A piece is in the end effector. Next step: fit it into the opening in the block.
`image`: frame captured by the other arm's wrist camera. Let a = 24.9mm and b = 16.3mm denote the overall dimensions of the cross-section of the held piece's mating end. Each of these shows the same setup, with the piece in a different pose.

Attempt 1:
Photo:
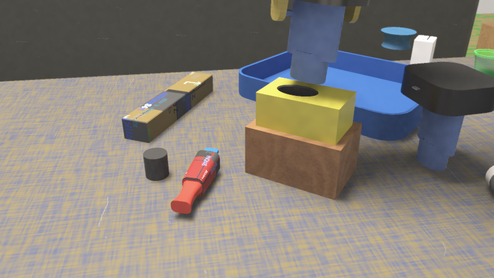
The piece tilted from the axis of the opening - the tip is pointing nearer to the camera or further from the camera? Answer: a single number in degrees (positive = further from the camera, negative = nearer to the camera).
-5

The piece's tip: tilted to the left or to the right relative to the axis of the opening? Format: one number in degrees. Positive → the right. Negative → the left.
-5

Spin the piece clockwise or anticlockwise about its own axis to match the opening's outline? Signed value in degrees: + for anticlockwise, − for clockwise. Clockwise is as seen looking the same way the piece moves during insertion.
13
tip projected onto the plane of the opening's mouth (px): [306, 86]

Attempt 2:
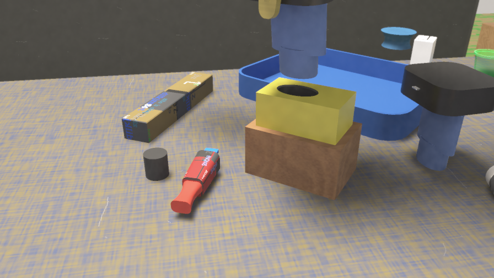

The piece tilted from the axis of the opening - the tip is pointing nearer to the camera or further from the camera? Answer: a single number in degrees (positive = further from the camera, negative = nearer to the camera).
5

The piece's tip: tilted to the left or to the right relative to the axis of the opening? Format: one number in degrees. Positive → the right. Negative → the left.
4

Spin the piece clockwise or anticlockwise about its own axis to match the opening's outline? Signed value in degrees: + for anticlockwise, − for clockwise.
7
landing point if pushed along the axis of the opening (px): [297, 90]

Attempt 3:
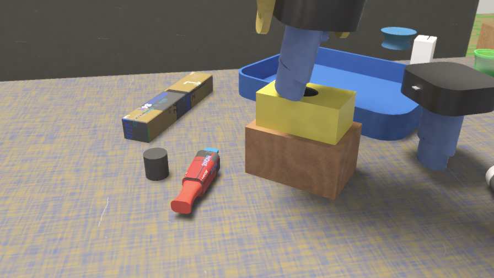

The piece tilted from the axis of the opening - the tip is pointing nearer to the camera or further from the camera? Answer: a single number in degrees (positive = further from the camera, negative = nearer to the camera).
5

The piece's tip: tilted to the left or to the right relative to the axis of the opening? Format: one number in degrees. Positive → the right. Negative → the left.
-10

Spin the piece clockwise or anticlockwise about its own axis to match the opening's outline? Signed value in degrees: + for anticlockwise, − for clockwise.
42
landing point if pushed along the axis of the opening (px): [288, 94]
